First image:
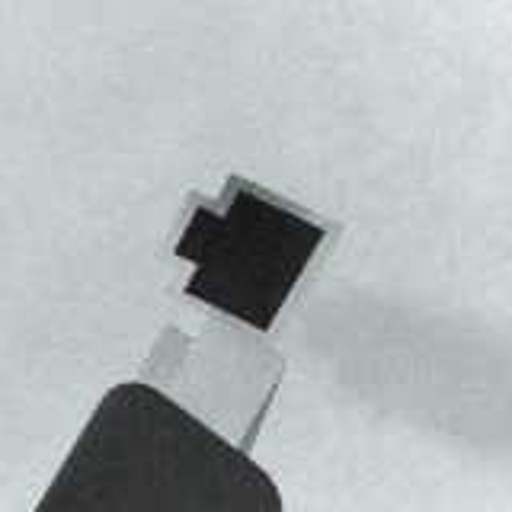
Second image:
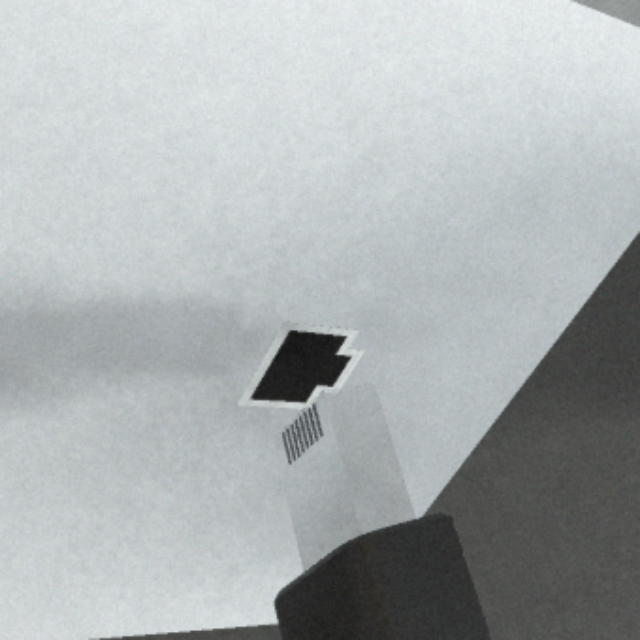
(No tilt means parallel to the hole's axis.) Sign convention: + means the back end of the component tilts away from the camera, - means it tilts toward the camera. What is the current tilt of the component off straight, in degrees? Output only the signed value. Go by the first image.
-14.9
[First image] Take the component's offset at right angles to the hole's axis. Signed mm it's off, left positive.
1 mm
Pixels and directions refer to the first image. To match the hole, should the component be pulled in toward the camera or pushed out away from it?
Pulled in
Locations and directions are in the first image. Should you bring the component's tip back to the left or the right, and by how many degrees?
The left, 8.8°
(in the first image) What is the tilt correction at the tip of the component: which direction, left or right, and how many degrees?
Left, 8.8°
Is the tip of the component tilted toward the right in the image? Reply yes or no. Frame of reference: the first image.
yes
